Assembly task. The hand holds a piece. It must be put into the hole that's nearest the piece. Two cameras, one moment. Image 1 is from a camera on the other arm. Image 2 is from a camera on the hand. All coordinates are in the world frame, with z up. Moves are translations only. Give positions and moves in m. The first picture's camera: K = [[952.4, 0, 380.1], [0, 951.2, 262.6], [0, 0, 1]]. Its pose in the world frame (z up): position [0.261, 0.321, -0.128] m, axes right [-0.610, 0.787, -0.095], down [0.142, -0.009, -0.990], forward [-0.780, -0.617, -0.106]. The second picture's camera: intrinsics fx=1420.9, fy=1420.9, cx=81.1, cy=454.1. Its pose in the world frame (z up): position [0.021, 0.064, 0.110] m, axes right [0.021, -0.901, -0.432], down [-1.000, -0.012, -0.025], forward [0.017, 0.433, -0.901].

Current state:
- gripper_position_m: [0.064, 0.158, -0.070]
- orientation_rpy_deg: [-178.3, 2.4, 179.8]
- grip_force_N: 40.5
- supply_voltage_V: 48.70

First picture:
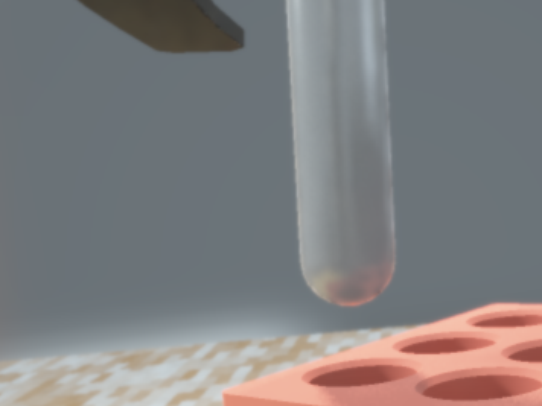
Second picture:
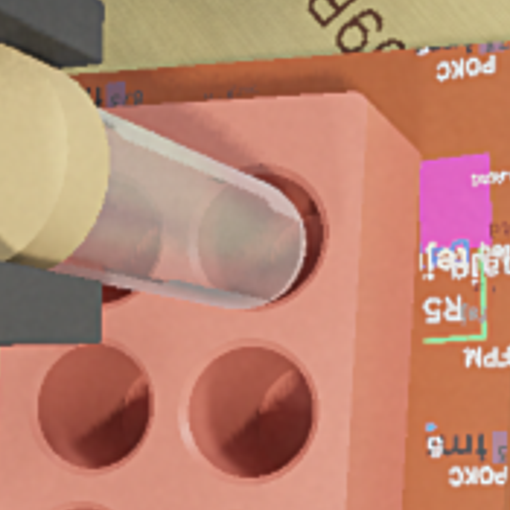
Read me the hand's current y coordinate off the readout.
0.158 m

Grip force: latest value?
40.5 N
